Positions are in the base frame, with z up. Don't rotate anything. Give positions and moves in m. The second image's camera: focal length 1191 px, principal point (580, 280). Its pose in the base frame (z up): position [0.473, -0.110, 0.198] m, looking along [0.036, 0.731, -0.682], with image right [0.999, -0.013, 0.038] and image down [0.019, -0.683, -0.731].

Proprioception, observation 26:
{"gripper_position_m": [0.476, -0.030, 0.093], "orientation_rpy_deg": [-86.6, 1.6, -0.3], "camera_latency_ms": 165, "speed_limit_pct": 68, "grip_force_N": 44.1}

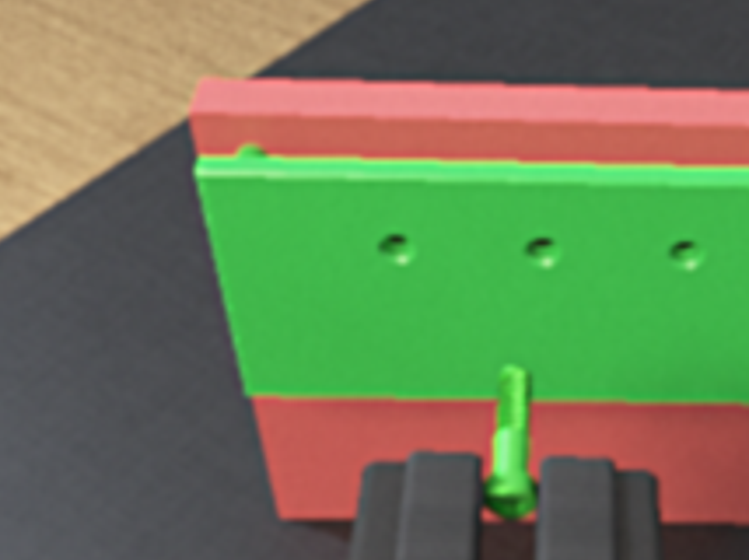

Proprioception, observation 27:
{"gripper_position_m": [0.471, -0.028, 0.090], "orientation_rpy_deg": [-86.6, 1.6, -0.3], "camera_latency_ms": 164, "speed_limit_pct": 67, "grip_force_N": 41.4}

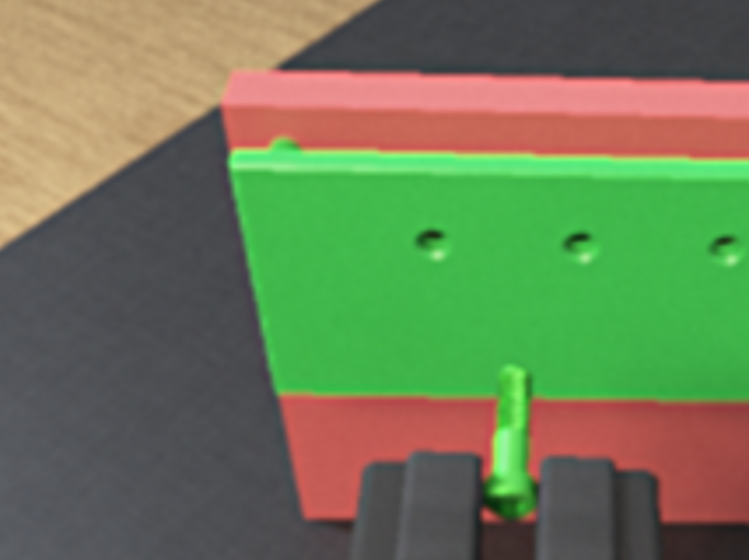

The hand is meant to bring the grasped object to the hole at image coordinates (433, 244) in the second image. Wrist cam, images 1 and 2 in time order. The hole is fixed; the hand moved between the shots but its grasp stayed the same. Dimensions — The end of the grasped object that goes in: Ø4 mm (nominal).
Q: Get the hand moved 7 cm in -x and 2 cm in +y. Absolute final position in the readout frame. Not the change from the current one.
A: [0.401, -0.008, 0.090]
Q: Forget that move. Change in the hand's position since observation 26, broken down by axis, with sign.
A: [-0.005, 0.002, -0.003]
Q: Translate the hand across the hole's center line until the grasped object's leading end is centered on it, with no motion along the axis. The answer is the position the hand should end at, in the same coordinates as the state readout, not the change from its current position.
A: [0.458, -0.028, 0.077]
